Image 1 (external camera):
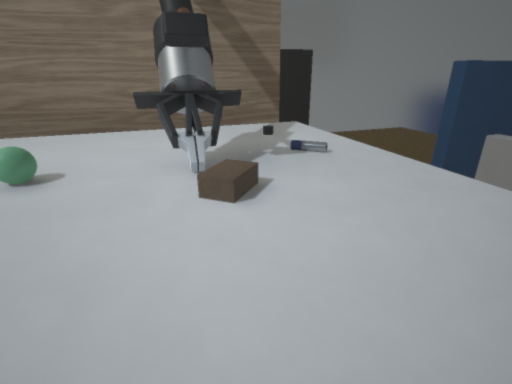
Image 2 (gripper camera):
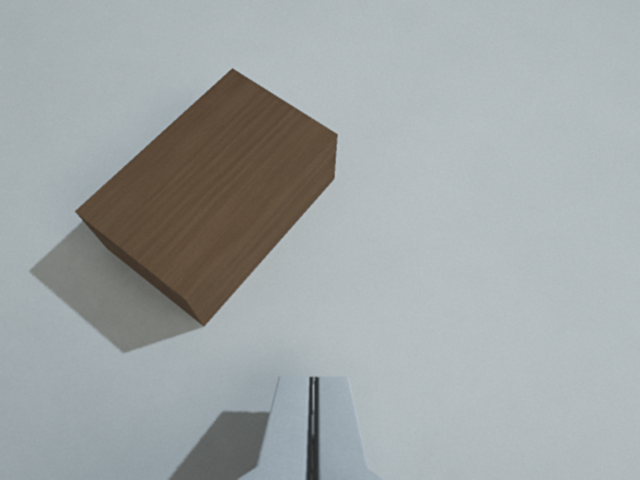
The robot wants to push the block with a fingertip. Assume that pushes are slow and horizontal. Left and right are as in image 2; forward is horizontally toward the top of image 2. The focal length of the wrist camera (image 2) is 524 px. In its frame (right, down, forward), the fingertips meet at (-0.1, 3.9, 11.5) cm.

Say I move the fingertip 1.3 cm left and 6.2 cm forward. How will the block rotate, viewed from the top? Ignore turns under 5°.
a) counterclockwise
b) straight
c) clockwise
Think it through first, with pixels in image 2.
The push goes from (313, 416) to (265, 174).
In image 2, it goes mostly up.
The center of mass is at (218, 193). Projected to the push's height, it's at (219, 197).
The push's line passes right of the center of mass.
Pushing up, right of the center of mass, turns it counterclockwise.
Answer: a

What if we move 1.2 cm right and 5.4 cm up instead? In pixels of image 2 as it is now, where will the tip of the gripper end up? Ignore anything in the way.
(410, 365)
